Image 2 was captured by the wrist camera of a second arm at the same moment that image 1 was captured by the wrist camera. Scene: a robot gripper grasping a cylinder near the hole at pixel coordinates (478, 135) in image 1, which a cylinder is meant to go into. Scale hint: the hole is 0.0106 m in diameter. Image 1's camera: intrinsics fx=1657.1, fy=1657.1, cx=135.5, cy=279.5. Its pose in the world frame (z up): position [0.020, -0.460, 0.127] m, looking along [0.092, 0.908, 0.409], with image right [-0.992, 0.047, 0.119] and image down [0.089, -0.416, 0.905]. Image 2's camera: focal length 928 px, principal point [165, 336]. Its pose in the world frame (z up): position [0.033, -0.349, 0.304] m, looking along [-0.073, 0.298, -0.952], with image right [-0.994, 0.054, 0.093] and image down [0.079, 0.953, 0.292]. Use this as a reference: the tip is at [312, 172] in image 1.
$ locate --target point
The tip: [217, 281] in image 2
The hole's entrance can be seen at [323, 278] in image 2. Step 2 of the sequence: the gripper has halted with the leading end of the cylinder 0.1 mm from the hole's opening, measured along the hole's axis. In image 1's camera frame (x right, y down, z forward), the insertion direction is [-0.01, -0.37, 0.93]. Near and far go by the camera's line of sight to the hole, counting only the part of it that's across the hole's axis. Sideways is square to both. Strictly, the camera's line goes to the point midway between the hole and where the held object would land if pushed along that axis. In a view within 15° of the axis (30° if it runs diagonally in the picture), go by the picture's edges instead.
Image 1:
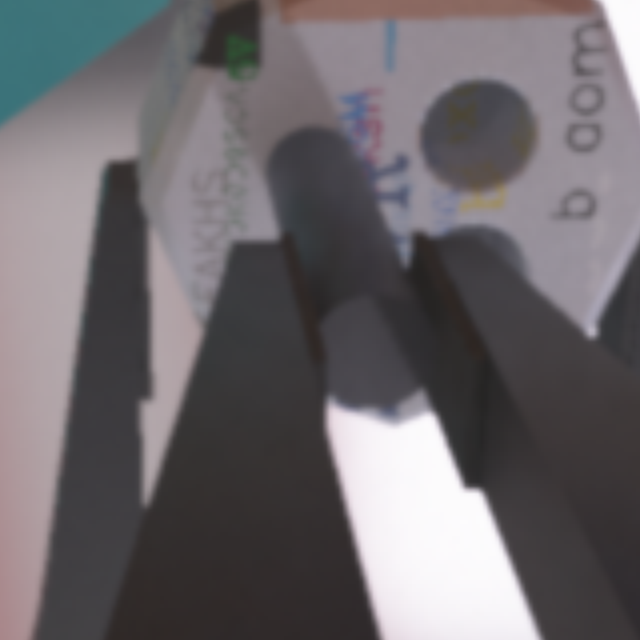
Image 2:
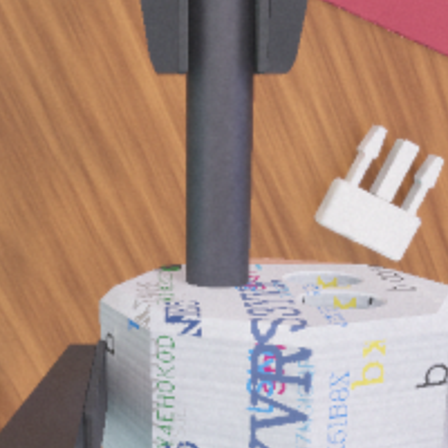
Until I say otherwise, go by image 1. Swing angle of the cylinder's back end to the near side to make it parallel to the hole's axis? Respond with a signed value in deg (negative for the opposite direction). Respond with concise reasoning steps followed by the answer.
If it were straight, the cylinder would be seen about 19° from end-on
It's seen about 19° from end-on
Its back end leans 19 - 19 = 0°
Final answer: 0
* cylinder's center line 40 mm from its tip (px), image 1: [373, 352]
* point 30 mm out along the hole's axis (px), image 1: [558, 253]
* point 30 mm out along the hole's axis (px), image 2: [333, 53]
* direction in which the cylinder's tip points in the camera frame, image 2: [0.00, 0.97, 0.25]
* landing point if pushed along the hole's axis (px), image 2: [217, 282]
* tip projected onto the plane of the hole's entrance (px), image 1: [312, 171]
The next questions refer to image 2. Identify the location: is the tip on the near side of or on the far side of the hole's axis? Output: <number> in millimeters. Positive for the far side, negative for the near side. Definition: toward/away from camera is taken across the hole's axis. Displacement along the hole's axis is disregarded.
-4.7
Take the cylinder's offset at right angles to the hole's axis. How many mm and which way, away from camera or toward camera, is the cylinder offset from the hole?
4.7 mm toward the camera.
